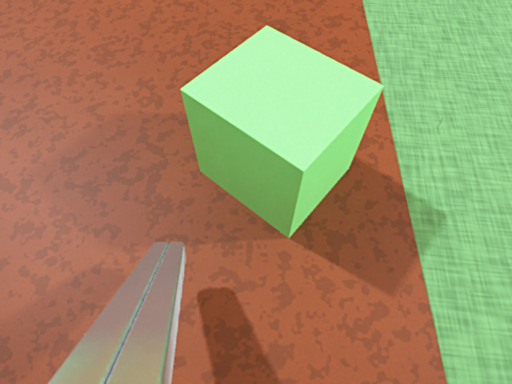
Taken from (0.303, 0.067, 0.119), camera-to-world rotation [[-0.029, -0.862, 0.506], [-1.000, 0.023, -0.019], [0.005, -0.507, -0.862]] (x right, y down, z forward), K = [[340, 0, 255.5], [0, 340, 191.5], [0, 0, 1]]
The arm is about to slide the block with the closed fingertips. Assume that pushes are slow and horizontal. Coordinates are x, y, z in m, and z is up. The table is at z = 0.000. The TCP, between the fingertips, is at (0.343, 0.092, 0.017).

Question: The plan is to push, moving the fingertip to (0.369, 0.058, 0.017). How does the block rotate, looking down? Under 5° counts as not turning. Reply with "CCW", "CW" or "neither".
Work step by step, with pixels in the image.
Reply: The push goes from (170, 248) to (271, 178).
In the image, it goes mostly right.
The center of mass is at (278, 135). Projected to the push's height, it's at (277, 144).
The push's line passes below the center of mass.
Pushing right, below the center of mass, turns it counterclockwise.
Answer: CCW

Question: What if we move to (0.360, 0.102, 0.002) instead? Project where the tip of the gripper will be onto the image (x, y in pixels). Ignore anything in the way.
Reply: (155, 222)

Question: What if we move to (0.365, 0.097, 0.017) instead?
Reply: (162, 190)
